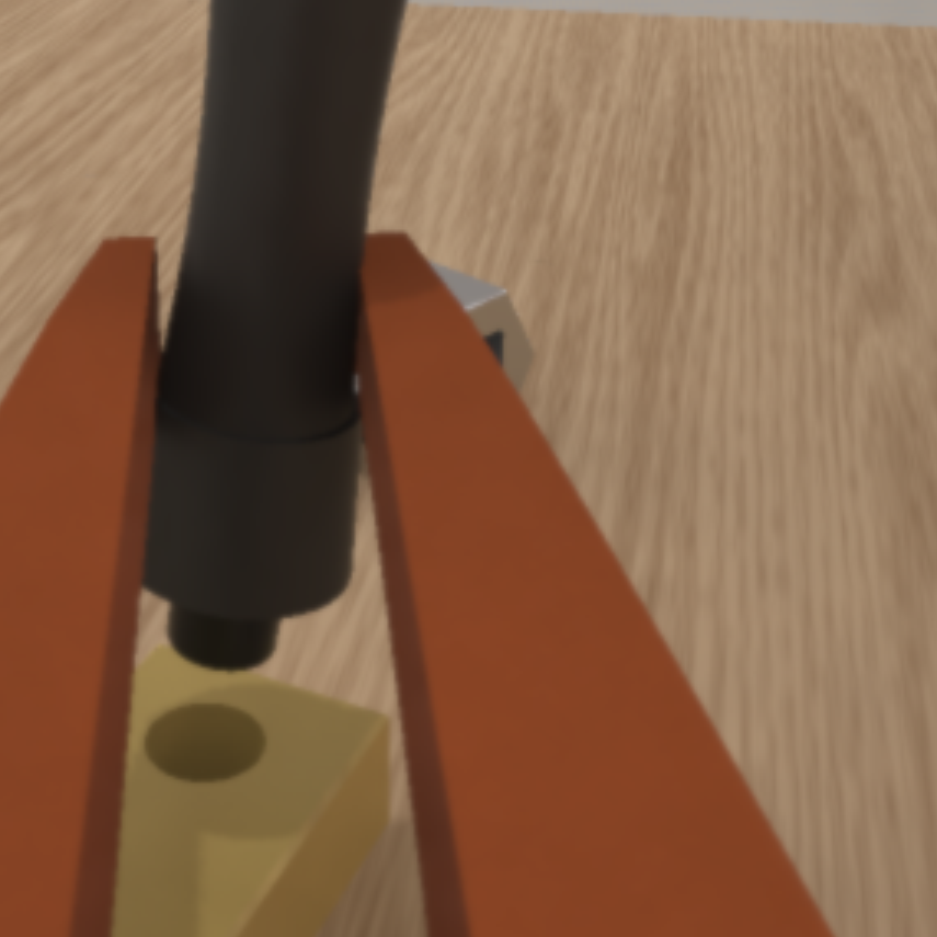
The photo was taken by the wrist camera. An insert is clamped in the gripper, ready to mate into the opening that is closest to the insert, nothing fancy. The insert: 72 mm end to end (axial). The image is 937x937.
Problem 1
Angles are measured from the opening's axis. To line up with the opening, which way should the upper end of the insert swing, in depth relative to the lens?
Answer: Toward the lens
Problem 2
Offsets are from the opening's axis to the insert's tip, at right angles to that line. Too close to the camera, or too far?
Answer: Too close.
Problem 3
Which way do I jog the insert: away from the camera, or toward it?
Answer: away
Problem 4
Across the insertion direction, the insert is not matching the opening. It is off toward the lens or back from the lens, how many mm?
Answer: Toward the lens, 1 mm.
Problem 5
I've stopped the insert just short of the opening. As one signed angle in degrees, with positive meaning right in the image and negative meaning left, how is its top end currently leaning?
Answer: 8°
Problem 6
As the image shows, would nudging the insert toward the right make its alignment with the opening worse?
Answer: Yes
